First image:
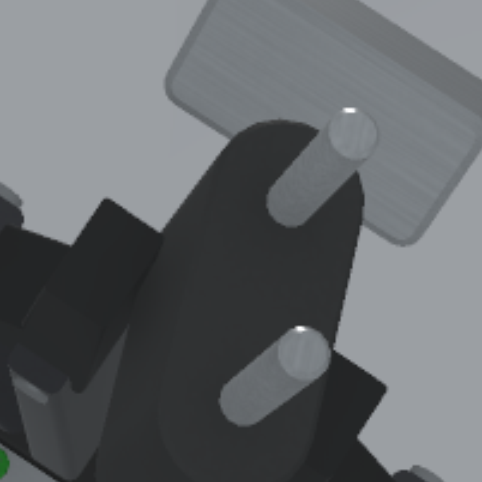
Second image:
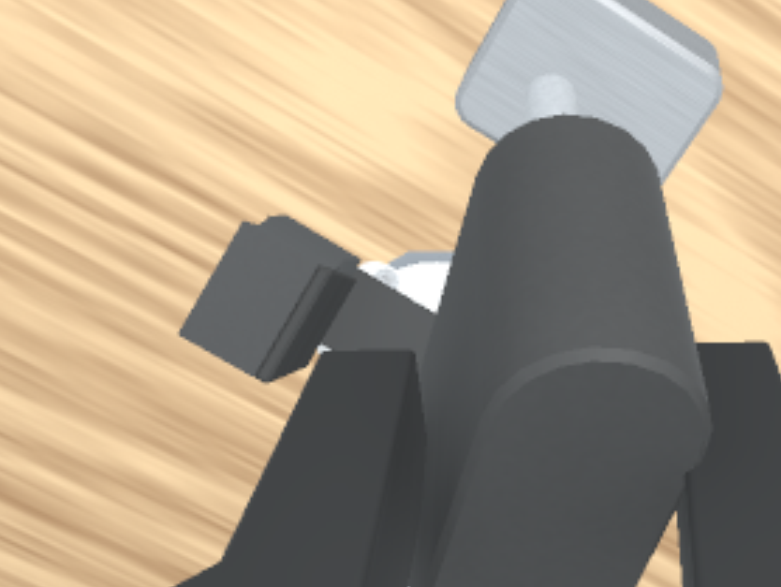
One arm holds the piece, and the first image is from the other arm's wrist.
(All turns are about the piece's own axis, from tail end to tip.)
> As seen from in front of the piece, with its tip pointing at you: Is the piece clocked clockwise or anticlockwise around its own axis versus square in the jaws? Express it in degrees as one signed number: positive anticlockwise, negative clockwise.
19.4

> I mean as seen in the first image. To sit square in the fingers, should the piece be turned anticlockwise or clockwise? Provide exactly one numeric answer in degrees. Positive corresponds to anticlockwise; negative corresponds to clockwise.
-19.4

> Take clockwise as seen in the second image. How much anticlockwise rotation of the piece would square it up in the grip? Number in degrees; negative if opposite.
19.4

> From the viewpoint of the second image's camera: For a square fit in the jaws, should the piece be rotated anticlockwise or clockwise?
Anticlockwise
